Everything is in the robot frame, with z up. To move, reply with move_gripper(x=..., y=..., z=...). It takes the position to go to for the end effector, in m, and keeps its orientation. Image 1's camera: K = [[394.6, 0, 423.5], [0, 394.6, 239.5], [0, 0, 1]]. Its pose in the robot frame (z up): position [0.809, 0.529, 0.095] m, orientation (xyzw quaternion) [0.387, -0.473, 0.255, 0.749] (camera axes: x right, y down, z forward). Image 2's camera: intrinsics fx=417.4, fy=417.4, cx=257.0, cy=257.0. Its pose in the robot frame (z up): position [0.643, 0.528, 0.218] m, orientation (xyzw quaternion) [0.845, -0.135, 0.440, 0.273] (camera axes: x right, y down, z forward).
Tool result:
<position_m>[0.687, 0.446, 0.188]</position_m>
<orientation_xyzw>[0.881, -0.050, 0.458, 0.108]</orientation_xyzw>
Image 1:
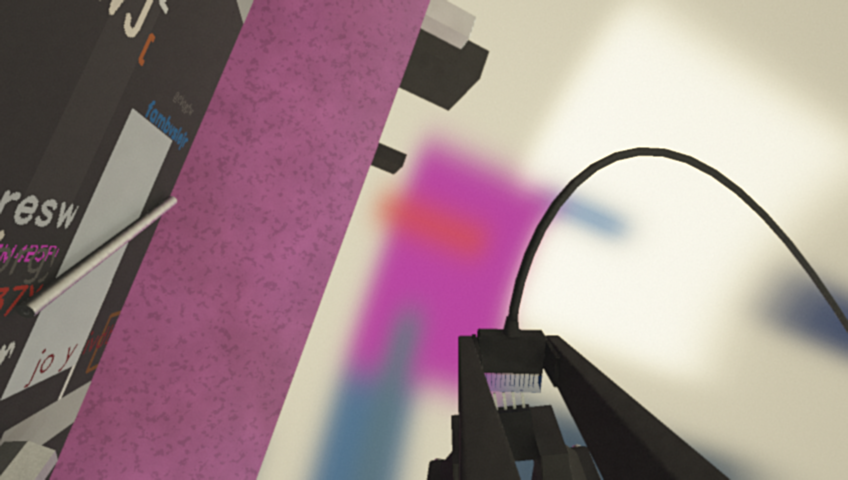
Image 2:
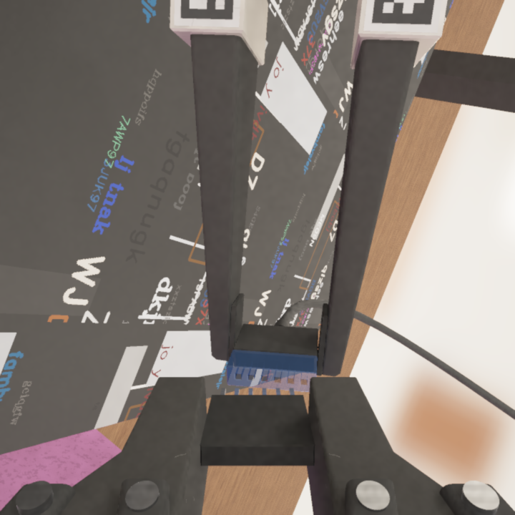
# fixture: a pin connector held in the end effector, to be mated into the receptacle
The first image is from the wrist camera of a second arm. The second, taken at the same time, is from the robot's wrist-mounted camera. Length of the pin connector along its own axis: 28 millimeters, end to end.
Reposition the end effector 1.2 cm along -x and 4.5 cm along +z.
move_gripper(x=0.675, y=0.446, z=0.233)

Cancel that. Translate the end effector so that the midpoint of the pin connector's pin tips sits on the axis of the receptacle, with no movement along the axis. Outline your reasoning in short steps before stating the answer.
Now at [0.687, 0.446, 0.188]
Move by [0.001, 0.001, 0.002]
x: 0.687 + 0.001 = 0.688
y: 0.446 + 0.001 = 0.447
z: 0.188 + 0.002 = 0.190
=> move_gripper(x=0.688, y=0.447, z=0.190)
